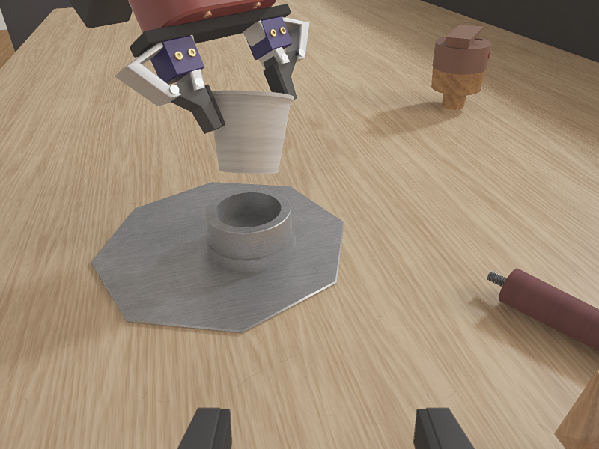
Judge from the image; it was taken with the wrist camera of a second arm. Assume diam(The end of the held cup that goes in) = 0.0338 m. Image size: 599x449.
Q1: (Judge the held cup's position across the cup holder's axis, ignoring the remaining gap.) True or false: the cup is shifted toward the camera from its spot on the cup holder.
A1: True
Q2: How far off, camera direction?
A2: 2.4 mm too close to the camera.
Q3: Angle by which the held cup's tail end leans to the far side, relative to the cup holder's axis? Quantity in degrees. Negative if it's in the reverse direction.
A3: 24.0
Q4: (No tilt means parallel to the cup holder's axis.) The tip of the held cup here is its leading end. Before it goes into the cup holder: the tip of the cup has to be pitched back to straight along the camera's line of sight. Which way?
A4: Away from the lens
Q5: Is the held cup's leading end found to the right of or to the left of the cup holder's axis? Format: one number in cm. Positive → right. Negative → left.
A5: 0.24
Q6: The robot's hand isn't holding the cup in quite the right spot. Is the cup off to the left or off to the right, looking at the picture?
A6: It's off to the right.
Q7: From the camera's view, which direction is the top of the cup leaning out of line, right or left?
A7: Right
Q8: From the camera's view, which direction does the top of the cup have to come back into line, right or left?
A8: Left
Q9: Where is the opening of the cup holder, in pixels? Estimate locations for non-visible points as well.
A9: x=248, y=208
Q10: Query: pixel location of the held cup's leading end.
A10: x=248, y=171
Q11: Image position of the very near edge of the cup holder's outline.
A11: x=249, y=227
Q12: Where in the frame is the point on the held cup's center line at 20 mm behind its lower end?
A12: x=249, y=136
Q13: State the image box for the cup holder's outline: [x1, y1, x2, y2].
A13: [215, 192, 281, 227]
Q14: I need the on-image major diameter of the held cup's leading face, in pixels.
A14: 59
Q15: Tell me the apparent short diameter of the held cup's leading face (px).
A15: 3
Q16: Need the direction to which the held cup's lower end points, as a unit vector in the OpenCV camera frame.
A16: [-0.03, 0.99, 0.16]
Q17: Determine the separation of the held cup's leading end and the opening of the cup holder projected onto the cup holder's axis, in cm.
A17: 2.67
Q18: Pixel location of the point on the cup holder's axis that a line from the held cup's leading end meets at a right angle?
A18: x=244, y=170
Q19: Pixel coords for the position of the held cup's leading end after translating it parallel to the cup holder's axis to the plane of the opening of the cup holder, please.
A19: x=252, y=210
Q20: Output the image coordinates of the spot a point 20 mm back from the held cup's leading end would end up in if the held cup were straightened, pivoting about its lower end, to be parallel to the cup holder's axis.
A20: x=246, y=139
